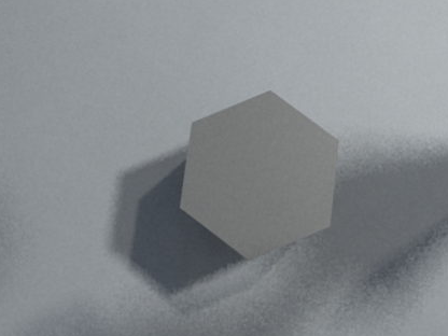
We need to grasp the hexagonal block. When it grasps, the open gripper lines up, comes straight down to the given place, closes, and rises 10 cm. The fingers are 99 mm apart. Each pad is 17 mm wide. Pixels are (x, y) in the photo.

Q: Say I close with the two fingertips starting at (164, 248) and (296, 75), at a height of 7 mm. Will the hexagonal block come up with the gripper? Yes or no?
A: Yes
